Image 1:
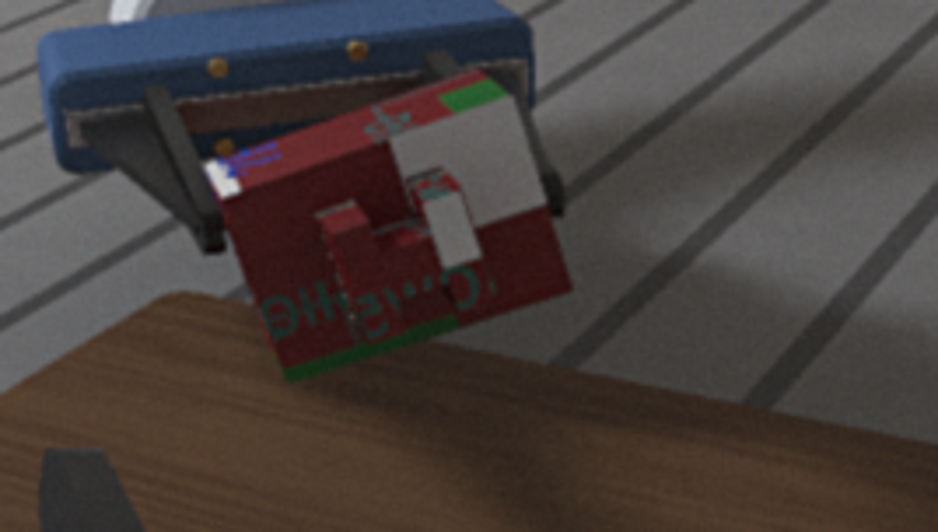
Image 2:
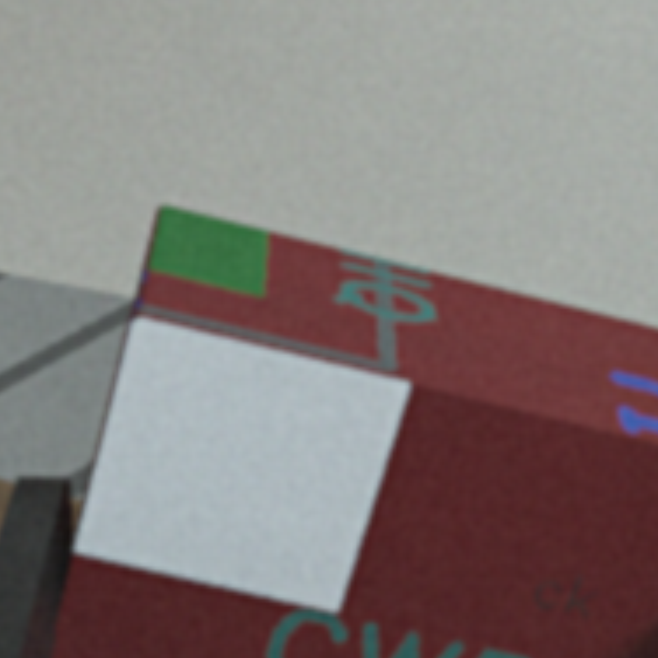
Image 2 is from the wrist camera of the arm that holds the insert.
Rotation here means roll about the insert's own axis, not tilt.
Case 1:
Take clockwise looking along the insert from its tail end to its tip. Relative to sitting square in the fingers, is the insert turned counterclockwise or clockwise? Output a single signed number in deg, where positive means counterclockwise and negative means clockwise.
-14
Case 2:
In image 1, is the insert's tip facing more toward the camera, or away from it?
Toward
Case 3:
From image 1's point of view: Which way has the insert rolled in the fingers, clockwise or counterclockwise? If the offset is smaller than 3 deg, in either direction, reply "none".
Counterclockwise
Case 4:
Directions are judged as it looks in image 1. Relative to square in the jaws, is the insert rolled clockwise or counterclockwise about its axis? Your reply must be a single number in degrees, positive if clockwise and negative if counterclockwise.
-14
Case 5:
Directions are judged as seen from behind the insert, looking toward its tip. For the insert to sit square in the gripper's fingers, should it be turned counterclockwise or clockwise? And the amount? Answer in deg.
Counterclockwise, 14 deg
